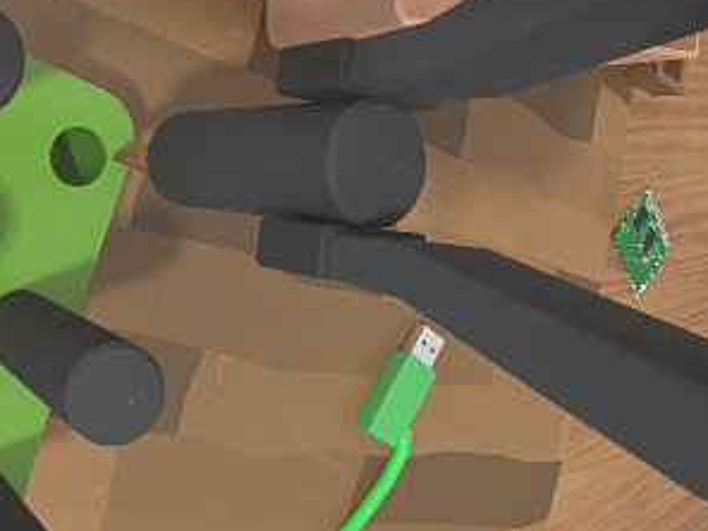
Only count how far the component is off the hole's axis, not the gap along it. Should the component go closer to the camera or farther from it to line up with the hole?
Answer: Closer
